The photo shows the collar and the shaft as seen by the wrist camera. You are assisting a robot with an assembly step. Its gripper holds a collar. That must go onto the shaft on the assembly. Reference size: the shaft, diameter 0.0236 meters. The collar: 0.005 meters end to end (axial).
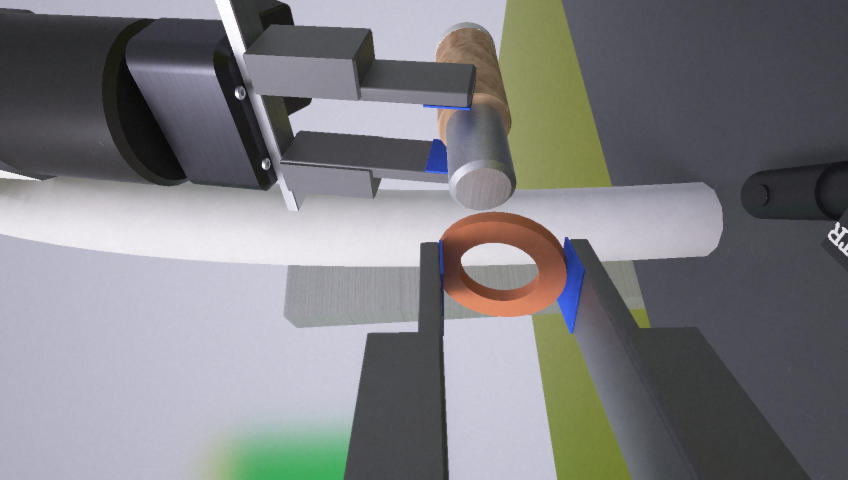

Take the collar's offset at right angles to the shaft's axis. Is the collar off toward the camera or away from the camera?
away from the camera
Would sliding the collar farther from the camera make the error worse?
Yes
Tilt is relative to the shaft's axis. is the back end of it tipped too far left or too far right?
left
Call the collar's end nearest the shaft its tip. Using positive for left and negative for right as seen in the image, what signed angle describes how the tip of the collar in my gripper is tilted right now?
-11.8°
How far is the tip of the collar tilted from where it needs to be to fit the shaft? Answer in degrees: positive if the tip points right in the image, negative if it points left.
+11.8°
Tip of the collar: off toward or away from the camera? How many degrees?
Away, 9.4°
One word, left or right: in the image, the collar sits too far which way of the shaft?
right
